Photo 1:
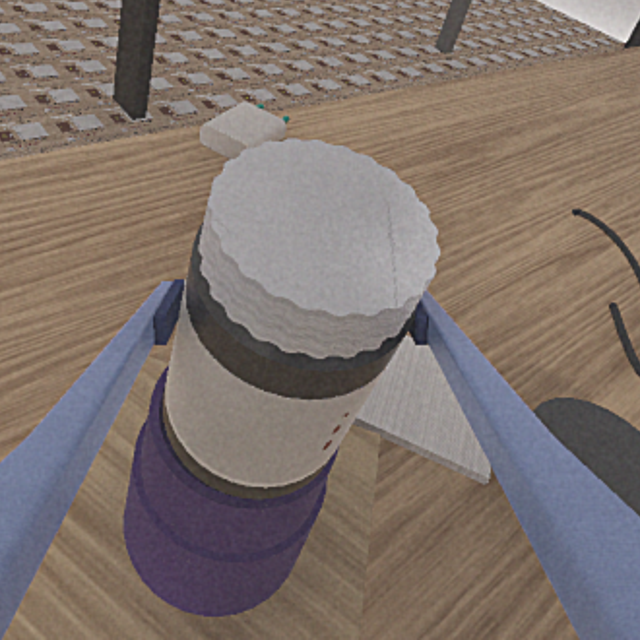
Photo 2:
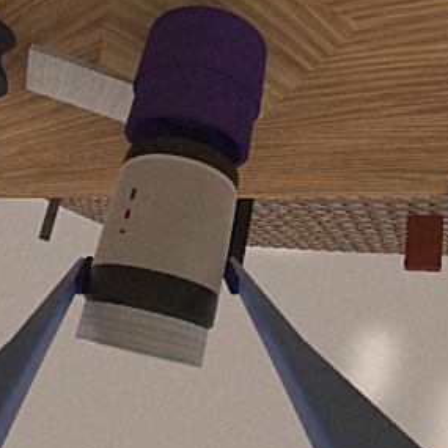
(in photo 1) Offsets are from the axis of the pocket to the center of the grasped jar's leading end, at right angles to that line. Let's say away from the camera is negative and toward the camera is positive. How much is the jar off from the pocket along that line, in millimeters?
+7 mm

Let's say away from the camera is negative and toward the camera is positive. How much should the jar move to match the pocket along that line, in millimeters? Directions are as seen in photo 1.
-7 mm

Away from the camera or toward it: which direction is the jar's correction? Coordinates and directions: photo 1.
Away from the camera.

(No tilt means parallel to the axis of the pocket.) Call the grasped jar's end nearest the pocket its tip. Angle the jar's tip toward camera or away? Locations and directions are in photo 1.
toward

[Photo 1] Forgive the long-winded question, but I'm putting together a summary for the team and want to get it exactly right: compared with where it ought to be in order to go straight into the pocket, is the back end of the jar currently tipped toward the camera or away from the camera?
Toward

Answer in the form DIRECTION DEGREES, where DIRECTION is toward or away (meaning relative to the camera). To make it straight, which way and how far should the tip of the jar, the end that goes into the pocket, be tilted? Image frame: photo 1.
toward 8.2
